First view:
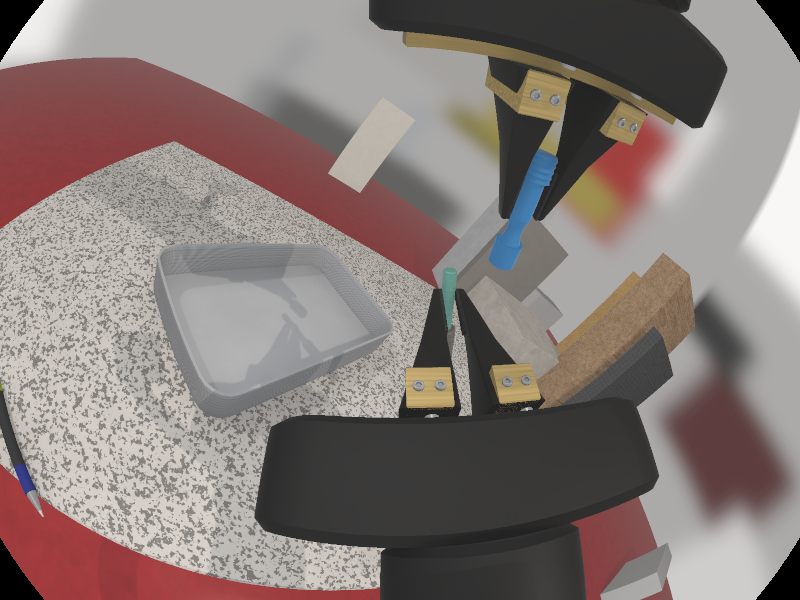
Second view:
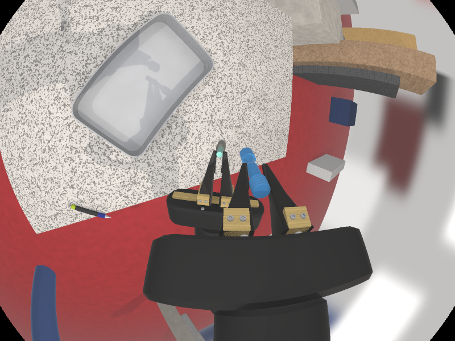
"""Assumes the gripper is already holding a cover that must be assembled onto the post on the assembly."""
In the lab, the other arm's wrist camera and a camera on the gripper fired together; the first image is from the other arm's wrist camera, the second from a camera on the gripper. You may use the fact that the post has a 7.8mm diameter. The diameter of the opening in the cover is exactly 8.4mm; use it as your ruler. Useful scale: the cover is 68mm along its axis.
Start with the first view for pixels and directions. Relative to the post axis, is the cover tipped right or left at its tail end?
Right
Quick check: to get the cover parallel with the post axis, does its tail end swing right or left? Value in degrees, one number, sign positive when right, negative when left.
-11.4
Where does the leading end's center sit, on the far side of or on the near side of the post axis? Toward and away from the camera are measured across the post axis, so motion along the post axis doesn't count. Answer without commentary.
Far side
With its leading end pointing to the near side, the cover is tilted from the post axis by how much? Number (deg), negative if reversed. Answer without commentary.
-12.4
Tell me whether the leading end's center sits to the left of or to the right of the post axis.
Right
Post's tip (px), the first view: (450, 269)
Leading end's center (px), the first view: (500, 261)
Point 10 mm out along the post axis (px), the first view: (451, 252)
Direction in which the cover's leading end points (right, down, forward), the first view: [-0.13, 0.69, 0.71]
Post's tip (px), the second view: (219, 154)
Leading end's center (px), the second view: (246, 153)
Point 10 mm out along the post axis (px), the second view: (218, 156)
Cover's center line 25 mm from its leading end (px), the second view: (250, 164)
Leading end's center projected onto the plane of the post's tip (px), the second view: (245, 152)
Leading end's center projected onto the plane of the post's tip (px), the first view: (500, 266)
